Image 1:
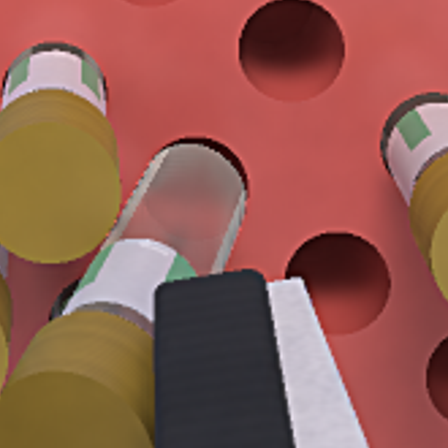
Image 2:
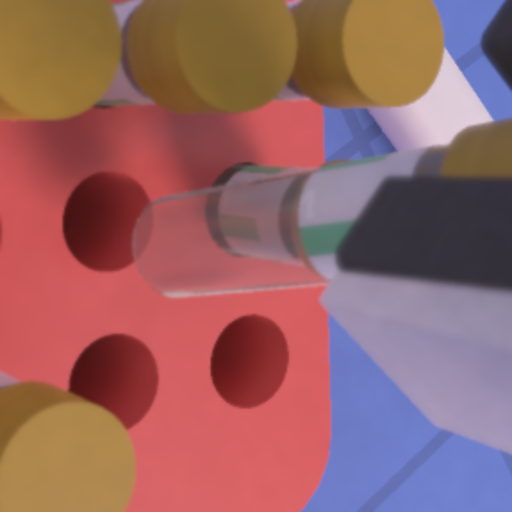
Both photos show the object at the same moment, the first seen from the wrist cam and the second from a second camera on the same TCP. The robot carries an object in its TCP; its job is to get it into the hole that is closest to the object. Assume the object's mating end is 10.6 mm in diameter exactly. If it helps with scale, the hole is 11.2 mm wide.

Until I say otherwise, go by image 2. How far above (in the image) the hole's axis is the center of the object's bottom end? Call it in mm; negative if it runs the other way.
-1.6
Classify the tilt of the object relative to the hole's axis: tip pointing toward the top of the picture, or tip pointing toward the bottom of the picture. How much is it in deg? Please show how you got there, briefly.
Tip at (168, 247)
20 mm back along its center line: (309, 228)
If it were straight, that would be at (278, 267)
The difference has a component of 44.1 px toward the top of the picture
At about 11.1 px/mm, that's 44.1 / 11.1 = 4.0 mm
Its tail end leans asin(4.0 / 20) = 12° that way, so its tip points toward the bottom of the picture
Final answer: down, 12°
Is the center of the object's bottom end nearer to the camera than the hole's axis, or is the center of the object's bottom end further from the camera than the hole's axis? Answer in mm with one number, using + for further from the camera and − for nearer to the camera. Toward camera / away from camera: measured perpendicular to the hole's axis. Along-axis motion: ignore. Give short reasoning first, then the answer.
Image 2: tip at (168, 247), hole at (108, 221)
Image 1: tip at (195, 192), hole at (195, 188)
Let g be the gap along the axis, d the offset away from image 2's camera, and s the offset downward in image 2
s ≈ 1.6 mm
In image 2 it looks 6.5 mm out along the axis: 0.45 g + 0.89 d - 0.01 s = 6.5
In image 1 it looks 0.3 mm out along the axis: 0.37 g - 0.79 d - 0.5 s = 0.3
Solving: g = 8.9 mm, d = 2.8 mm
Final answer: 2.8
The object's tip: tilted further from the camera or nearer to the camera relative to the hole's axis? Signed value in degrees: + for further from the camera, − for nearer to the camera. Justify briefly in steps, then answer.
Tip at (168, 247)
20 mm back along its center line: (309, 228)
If it were straight, that would be at (278, 267)
The difference has a component of 28.9 px further from the camera
At about 9.0 px/mm, that's 28.9 / 9.0 = 3.2 mm
Its tail end leans asin(3.2 / 20) = 9° that way, so its tip points nearer to the camera
Final answer: -9
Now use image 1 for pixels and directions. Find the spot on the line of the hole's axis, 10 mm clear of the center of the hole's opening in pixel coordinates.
(203, 227)
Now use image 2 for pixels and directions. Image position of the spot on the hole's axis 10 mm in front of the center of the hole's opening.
(152, 228)
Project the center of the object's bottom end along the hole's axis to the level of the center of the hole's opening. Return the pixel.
(128, 239)
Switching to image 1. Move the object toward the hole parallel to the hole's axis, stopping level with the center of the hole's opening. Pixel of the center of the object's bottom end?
(189, 159)
